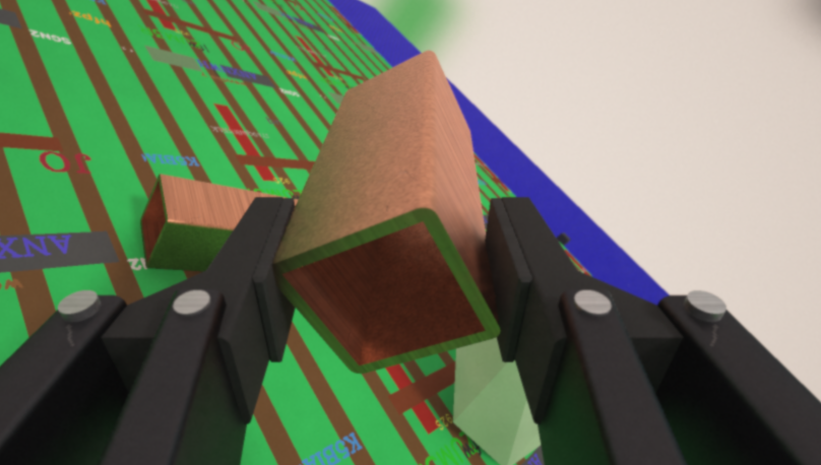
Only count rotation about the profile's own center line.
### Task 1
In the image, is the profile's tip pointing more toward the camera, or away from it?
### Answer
Away

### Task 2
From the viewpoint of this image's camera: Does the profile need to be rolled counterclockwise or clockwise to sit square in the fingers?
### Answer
Clockwise
